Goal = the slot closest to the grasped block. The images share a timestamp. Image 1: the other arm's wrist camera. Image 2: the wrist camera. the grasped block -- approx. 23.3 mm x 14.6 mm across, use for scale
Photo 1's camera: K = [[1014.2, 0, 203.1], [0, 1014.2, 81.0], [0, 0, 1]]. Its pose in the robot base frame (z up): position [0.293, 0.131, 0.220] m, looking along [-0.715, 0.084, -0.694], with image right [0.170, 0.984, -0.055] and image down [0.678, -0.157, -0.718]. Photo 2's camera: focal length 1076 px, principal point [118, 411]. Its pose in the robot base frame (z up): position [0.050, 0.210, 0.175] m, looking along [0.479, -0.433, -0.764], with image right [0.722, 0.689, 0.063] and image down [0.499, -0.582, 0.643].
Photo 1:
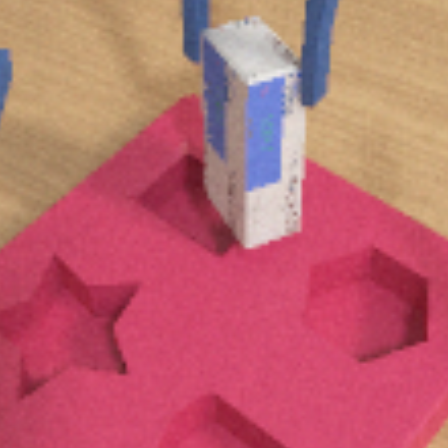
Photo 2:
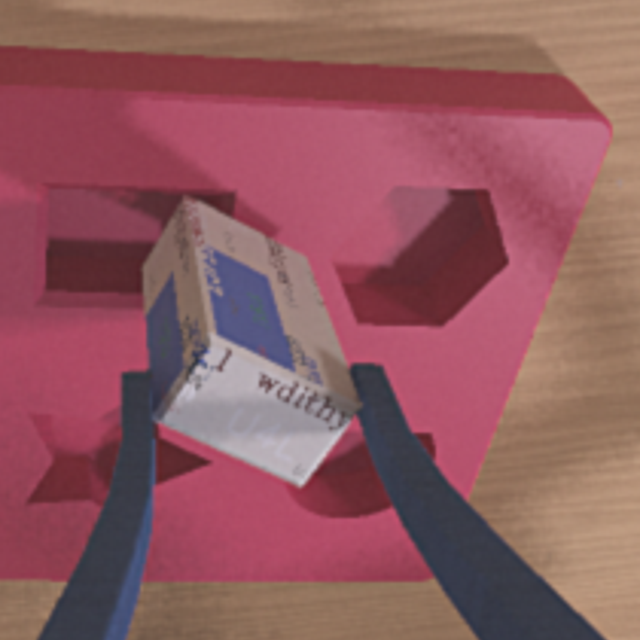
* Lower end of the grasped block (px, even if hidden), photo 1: [250, 213]
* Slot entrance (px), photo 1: [202, 196]
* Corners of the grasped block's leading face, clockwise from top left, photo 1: [209, 194], [253, 180], [293, 232], [247, 248]
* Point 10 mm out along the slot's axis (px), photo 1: [200, 170]
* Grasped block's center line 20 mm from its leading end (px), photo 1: [251, 150]
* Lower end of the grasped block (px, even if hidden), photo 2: [223, 260]
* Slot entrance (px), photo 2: [131, 250]
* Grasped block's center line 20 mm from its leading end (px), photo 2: [235, 313]
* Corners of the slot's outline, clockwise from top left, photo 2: [49, 194], [223, 200], [207, 302], [44, 297]
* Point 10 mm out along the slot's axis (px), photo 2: [136, 282]
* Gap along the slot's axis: 3.9 mm
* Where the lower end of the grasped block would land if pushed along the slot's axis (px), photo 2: [220, 248]
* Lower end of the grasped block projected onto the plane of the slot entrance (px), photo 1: [250, 222]

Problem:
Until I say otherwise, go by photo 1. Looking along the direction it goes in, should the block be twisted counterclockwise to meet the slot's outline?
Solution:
Yes.

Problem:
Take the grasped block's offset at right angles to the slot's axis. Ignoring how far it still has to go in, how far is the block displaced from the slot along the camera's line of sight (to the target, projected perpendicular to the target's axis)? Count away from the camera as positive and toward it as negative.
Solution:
-9.6 mm

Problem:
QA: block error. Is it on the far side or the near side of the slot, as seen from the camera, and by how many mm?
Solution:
Near side, 9.6 mm

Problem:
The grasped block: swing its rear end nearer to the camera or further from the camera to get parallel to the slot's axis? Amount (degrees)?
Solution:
9 deg nearer

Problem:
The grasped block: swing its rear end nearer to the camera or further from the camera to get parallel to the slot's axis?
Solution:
Nearer

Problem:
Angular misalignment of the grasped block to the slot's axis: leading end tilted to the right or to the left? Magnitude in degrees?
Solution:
3 deg left

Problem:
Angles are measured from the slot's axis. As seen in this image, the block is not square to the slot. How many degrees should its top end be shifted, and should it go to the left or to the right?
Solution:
3 degrees, to the left

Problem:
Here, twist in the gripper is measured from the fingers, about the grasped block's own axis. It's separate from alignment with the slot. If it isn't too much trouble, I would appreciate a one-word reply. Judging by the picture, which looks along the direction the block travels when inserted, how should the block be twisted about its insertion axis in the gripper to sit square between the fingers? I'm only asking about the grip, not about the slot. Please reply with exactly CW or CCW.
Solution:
CCW
